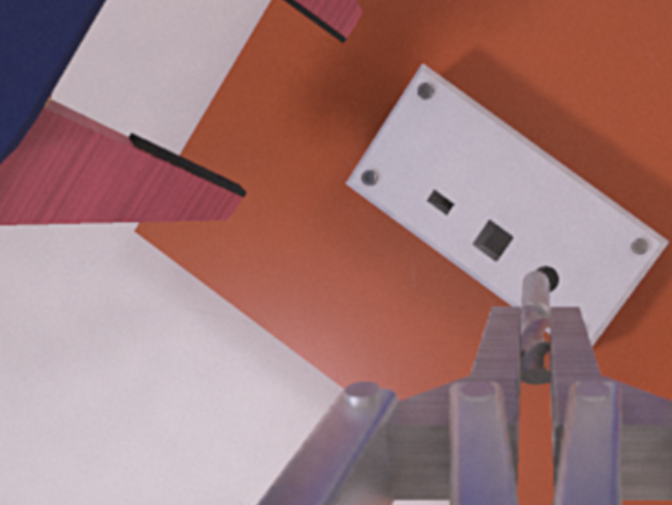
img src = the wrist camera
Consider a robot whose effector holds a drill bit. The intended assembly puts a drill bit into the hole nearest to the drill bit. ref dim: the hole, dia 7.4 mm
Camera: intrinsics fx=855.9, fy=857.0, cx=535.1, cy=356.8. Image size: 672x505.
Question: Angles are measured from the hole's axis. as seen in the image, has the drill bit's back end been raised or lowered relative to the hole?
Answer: it's been lowered.
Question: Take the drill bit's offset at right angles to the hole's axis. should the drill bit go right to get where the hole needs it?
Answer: no
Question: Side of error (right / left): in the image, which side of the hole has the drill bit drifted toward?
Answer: Right
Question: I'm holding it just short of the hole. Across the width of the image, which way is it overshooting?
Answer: To the right.
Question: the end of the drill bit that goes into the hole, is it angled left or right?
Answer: left
